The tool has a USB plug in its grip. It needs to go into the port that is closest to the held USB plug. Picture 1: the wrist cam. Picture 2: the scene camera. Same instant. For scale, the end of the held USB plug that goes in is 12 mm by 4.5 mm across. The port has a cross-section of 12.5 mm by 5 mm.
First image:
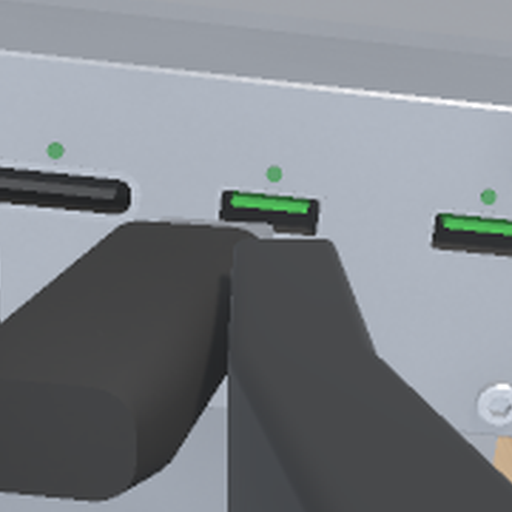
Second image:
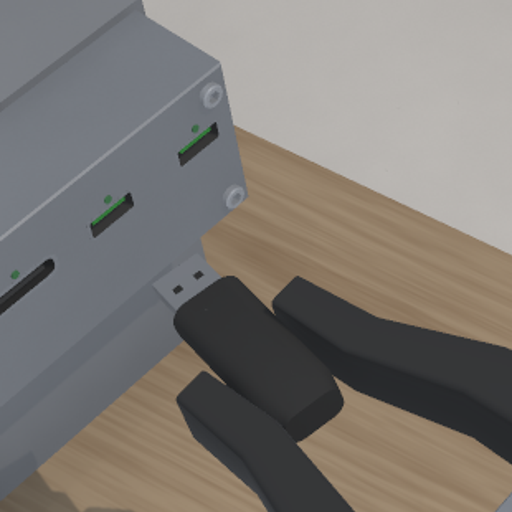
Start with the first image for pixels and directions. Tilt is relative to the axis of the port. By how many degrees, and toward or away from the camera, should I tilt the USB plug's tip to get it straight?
6.1 degrees, toward the camera.
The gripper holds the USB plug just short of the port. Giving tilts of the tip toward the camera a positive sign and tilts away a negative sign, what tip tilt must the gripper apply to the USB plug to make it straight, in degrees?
+6.1°
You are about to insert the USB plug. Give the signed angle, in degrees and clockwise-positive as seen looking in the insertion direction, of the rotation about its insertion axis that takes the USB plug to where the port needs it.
+6.0°
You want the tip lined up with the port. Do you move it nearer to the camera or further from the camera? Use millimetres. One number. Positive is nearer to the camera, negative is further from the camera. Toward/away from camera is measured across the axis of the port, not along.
-7.4
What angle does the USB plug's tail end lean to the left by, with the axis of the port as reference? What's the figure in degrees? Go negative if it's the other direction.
11.7
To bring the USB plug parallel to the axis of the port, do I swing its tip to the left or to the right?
Left
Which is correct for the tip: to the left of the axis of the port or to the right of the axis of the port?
Left
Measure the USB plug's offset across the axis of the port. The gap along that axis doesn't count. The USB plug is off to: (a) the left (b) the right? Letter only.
a
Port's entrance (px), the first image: x=269, y=213
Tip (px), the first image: x=216, y=240
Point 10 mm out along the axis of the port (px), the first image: x=269, y=242
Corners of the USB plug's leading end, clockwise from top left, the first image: x=161, y=216, x=273, y=223, x=272, y=265, x=161, y=257
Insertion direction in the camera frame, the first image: [-0.03, -0.28, 0.96]
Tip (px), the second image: x=177, y=274
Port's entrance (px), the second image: x=112, y=214
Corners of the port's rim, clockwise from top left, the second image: x=89, y=224, x=130, y=190, x=134, y=205, x=93, y=239
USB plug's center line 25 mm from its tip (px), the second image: x=240, y=339
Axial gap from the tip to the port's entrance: 28.5 mm
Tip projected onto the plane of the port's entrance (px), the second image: x=84, y=211
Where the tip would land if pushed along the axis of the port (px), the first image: x=224, y=155
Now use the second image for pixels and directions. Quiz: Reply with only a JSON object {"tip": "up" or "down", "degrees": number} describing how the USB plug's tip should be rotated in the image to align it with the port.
{"tip": "down", "degrees": 8.8}
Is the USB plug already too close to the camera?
Yes
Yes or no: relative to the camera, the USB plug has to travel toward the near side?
No
